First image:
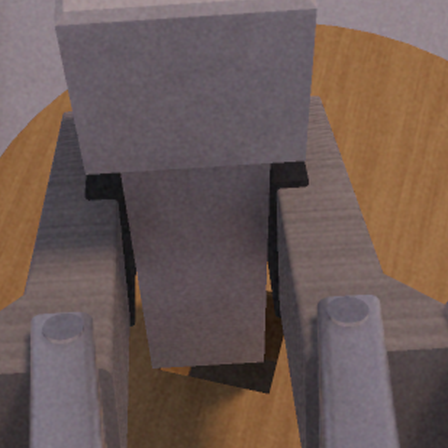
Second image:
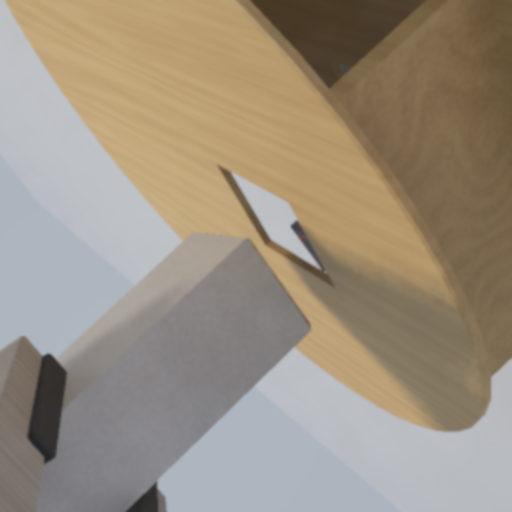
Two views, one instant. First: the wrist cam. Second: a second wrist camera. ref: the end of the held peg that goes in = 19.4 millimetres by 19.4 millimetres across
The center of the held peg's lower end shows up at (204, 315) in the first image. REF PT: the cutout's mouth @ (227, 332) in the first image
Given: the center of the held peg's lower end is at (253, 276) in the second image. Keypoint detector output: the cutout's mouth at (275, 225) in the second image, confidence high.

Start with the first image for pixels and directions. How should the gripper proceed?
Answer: Swing the held peg's rear end 5.9° away from the viewer, pivoting on its tip. Twist it 18.1° clockwise, as seen from its rear end. Shift the held peg 0.004 m to the right and 0.001 m away from the viewer. Then guide it straight in.
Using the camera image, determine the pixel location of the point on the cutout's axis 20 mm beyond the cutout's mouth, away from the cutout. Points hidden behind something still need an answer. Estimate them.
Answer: (221, 274)
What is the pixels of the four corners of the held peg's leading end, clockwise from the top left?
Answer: (153, 273), (250, 267), (259, 359), (156, 365)
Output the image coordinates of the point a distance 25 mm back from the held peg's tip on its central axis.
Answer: (200, 251)
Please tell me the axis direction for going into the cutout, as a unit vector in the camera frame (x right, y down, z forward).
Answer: [0.09, 0.65, 0.75]
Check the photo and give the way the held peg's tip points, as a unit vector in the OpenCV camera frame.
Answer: [0.06, 0.57, 0.82]
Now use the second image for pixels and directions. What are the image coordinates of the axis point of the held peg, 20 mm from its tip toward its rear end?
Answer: (168, 357)
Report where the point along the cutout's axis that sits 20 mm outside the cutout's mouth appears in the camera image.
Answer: (187, 306)
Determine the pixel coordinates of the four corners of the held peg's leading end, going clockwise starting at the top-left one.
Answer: (200, 232), (250, 238), (310, 323), (256, 309)
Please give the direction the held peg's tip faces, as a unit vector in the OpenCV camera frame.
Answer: [0.72, -0.68, 0.15]
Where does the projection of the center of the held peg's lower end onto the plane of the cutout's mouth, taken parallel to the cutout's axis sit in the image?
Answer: (290, 242)
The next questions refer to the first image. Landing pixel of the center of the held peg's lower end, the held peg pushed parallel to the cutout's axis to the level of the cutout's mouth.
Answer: (207, 338)
